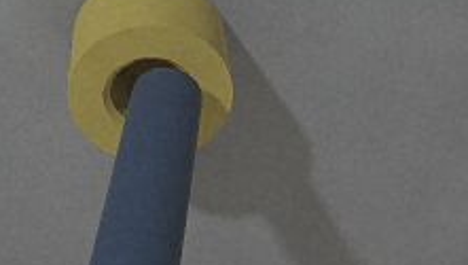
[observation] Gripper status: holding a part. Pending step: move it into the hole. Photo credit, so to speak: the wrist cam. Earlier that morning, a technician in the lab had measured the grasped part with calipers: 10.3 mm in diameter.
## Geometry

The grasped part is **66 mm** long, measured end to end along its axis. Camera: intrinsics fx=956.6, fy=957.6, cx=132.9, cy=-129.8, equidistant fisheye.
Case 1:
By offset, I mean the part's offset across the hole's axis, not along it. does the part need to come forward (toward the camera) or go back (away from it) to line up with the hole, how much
back, 2.3 mm
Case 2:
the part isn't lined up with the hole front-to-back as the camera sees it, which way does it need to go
back, away from the camera
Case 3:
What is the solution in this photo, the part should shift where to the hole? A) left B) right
A
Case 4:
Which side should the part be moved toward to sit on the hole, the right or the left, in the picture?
left
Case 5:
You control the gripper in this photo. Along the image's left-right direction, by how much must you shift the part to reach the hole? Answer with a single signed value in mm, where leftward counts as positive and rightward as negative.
+2.5 mm
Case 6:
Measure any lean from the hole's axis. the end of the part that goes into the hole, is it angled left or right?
right
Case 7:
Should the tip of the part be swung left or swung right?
It should be swung left.
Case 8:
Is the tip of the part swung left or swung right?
It's swung right.
